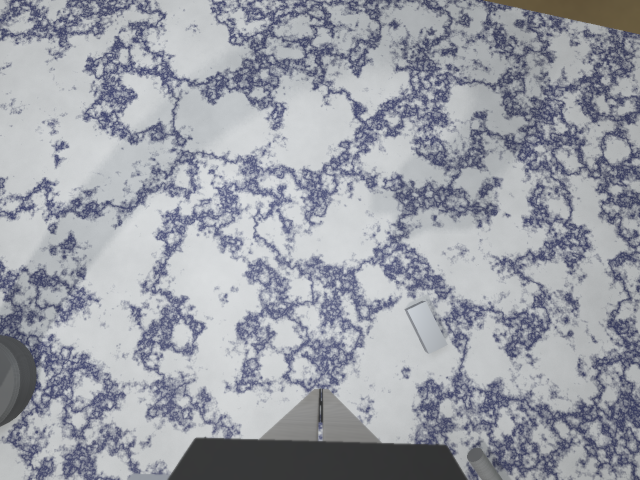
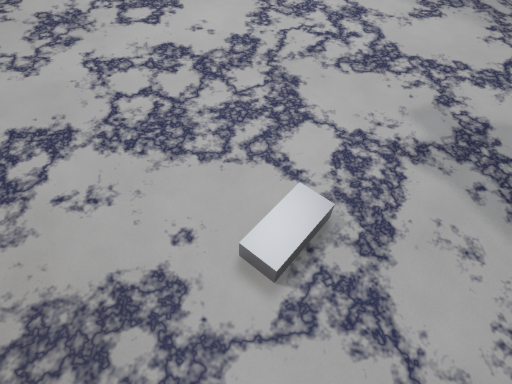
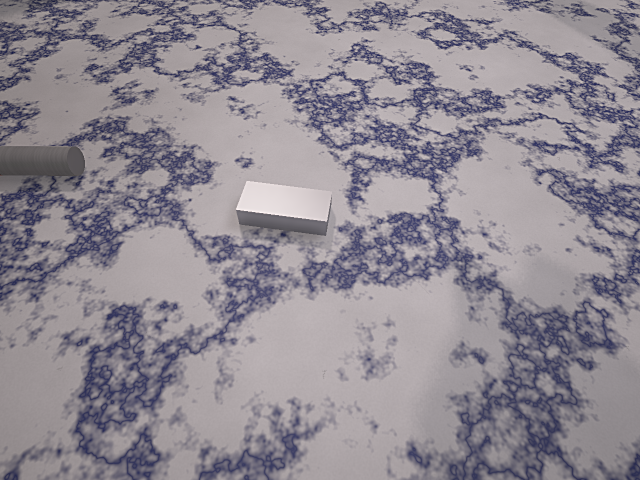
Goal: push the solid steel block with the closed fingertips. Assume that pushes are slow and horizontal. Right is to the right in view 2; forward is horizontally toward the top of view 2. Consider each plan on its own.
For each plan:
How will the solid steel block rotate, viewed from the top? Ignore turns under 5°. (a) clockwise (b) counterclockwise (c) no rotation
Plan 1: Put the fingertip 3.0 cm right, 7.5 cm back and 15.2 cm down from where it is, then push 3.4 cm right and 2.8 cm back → b
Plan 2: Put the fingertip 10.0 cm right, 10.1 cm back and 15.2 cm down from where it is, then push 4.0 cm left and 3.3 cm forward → b
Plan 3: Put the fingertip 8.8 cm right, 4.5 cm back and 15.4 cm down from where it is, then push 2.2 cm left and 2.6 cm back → c
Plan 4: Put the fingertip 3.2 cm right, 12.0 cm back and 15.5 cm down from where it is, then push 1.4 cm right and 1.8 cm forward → c
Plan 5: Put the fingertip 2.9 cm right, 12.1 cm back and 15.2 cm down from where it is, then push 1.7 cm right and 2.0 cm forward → c
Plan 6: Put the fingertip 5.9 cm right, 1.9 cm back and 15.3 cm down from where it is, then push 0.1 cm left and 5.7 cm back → a
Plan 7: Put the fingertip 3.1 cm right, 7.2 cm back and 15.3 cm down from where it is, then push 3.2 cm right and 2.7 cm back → b
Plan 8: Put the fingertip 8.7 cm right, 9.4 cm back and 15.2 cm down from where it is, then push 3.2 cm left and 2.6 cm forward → b
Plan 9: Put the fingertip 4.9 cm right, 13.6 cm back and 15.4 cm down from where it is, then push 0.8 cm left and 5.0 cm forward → a
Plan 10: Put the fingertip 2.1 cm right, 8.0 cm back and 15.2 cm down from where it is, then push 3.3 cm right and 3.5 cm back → b
